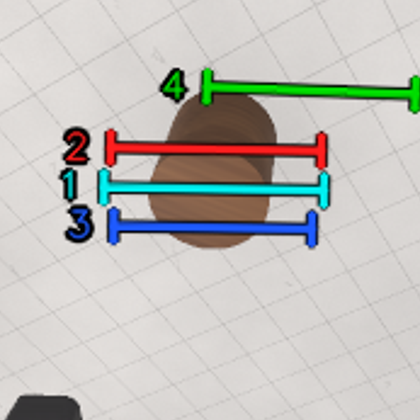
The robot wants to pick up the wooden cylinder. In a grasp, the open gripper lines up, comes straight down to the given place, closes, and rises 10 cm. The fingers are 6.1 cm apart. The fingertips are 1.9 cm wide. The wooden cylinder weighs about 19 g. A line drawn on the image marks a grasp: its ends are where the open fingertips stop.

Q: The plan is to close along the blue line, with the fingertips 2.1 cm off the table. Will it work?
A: No.
